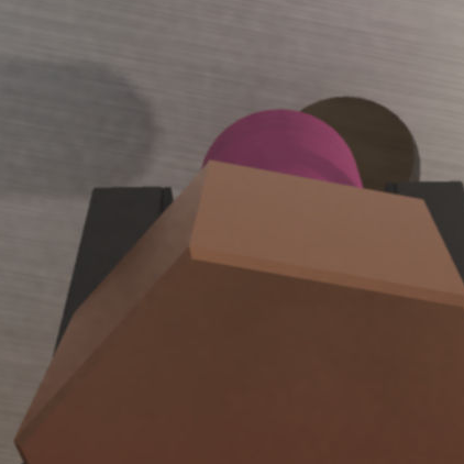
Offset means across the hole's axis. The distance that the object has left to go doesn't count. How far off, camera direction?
5.8 mm too close to the camera.

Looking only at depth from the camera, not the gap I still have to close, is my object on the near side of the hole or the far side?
It's on the near side.

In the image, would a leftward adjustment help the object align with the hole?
No

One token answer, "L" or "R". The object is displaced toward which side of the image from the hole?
L
